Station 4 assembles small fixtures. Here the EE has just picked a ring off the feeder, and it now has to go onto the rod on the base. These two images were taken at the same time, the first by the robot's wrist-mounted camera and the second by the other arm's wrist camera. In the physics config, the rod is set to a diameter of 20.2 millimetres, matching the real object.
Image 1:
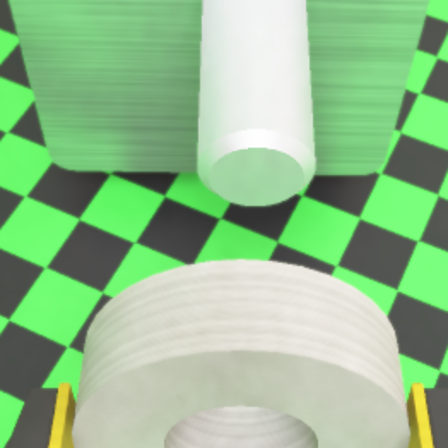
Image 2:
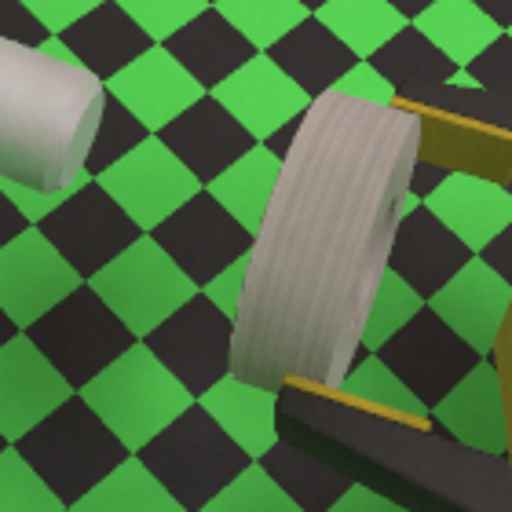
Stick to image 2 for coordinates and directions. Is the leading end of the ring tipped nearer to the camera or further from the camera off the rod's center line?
Further

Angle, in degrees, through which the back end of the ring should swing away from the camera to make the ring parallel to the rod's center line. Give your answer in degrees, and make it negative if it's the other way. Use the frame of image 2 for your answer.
+8

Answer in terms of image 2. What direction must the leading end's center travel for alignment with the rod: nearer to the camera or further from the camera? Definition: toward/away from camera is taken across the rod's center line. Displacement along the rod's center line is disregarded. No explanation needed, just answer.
Further

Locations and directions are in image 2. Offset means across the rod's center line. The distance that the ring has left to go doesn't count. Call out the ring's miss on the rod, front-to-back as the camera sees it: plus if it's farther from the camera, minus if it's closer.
-2 mm
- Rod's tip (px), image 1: [256, 178]
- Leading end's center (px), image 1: [241, 360]
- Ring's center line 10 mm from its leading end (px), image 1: [241, 420]
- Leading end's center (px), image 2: [284, 235]
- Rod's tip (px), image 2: [83, 139]
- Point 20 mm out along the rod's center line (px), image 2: [203, 187]
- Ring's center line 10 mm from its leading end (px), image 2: [347, 255]
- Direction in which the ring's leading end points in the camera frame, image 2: [-0.92, -0.29, 0.26]
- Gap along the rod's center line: 34 mm
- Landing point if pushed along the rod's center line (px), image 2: [75, 151]
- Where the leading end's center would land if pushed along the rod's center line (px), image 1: [240, 175]

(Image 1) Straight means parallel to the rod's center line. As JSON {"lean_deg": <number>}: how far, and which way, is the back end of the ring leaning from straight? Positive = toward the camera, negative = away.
{"lean_deg": 9}

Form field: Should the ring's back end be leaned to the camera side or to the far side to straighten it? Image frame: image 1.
The back end should be leaned 9° to the far side.
